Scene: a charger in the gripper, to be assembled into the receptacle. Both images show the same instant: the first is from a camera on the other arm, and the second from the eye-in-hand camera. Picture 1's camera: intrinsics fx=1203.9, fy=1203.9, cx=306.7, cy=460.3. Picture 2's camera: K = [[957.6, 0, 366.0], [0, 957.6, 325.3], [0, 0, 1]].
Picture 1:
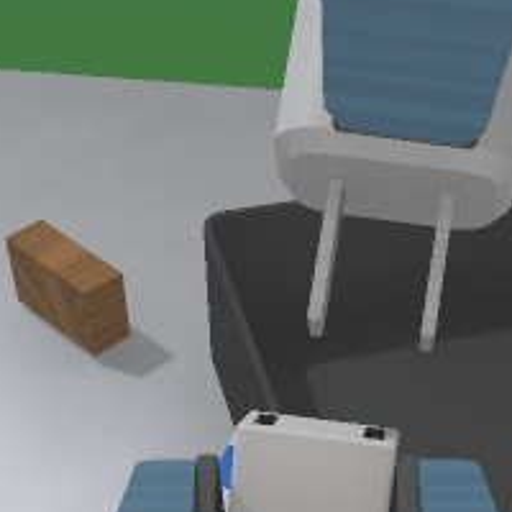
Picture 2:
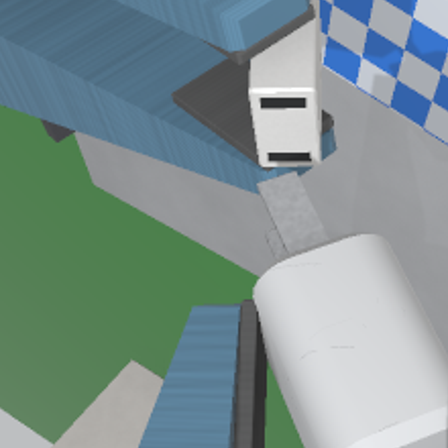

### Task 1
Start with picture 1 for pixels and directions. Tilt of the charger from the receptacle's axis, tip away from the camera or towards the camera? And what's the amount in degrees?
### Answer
Towards, 22°

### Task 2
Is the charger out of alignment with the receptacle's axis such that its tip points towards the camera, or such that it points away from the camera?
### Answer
Towards

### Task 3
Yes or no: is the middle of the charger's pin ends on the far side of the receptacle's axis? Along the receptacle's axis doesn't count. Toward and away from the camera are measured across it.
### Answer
No

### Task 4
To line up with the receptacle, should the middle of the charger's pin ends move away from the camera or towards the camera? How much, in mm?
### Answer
Away, 1.5 mm

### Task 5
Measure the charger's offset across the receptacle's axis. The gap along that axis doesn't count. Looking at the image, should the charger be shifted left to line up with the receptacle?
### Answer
Yes

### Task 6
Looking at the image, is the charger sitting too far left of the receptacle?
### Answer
No

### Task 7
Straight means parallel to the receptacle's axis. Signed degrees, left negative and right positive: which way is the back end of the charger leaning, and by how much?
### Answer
+2°
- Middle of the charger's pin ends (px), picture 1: [370, 336]
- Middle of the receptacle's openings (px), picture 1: [320, 426]
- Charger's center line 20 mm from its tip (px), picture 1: [395, 172]
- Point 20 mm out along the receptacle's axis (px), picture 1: [340, 253]
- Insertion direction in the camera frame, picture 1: [-0.11, 0.97, 0.20]
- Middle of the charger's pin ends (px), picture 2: [279, 203]
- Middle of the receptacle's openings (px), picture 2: [286, 131]
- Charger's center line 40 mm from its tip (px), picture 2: [378, 416]
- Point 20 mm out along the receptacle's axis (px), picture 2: [283, 232]
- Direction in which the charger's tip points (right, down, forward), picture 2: [-0.39, -0.80, 0.46]
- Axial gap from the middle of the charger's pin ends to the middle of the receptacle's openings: 11.1 mm
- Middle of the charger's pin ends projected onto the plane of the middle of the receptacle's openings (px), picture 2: [281, 150]
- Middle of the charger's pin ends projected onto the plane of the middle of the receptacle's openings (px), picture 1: [358, 433]

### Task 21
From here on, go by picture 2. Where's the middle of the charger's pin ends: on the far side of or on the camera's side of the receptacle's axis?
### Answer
Far side

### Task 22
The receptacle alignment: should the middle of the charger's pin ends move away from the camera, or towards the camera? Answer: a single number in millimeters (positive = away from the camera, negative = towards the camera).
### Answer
-4.6
